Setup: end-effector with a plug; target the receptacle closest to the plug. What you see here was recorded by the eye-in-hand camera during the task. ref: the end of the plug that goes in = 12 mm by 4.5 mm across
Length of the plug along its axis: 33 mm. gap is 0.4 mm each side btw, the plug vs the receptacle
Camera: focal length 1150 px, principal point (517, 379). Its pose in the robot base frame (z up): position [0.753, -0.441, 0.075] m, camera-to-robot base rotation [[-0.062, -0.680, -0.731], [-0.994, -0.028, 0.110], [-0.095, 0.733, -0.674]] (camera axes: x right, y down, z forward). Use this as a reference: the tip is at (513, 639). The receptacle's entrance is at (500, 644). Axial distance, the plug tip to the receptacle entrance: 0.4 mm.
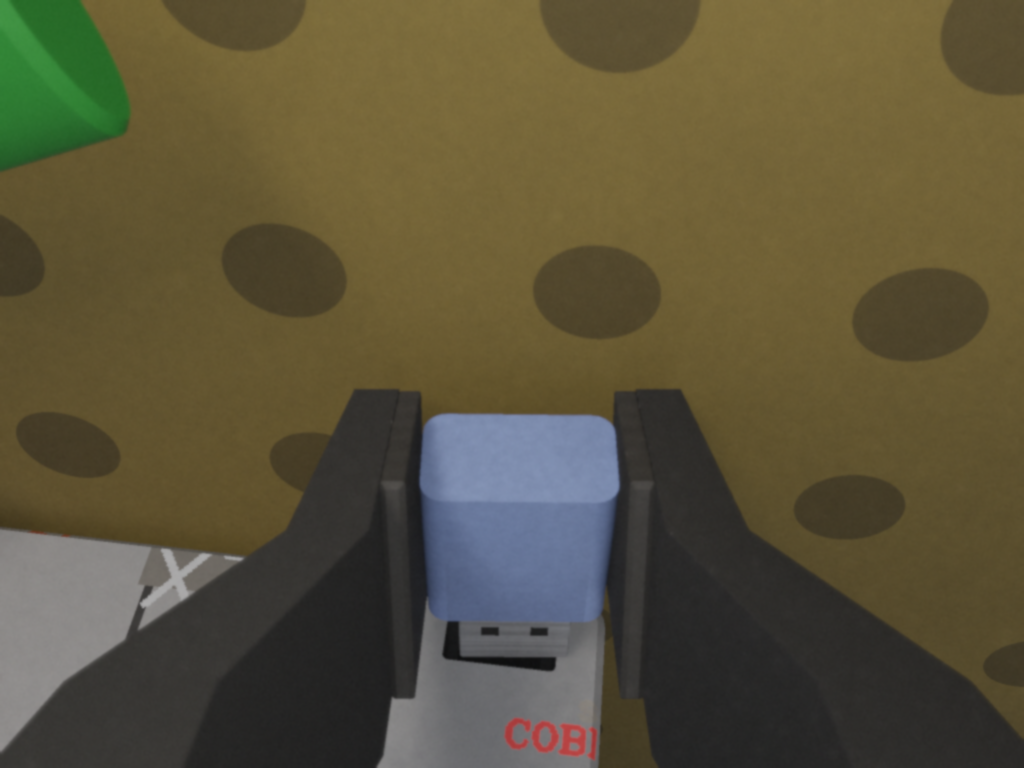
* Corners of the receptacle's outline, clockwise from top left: (447, 617), (558, 630), (555, 672), (441, 658)
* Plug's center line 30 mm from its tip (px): (518, 475)
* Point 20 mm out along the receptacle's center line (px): (511, 544)
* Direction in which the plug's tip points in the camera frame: [-0.02, 0.68, 0.73]
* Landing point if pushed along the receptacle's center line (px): (513, 641)
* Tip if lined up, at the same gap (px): (500, 642)

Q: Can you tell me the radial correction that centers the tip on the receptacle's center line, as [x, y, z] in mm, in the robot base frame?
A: [0.2, 1.4, 0.5]

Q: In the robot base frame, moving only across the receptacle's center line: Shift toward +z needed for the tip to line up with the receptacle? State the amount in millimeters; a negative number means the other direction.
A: +0.5

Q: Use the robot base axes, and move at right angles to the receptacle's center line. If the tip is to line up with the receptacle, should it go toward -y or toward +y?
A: +y

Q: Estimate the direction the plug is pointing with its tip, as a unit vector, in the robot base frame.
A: [-1.00, 0.08, 0.00]

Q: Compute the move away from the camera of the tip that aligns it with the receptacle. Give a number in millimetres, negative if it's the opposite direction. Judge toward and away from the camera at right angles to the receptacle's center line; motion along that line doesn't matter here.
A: -0.5

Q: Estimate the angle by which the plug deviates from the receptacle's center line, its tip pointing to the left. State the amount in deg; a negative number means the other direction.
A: -3

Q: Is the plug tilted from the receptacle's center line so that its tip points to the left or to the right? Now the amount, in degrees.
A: Right, 3°

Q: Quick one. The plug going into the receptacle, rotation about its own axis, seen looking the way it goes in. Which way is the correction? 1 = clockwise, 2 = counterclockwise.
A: 1
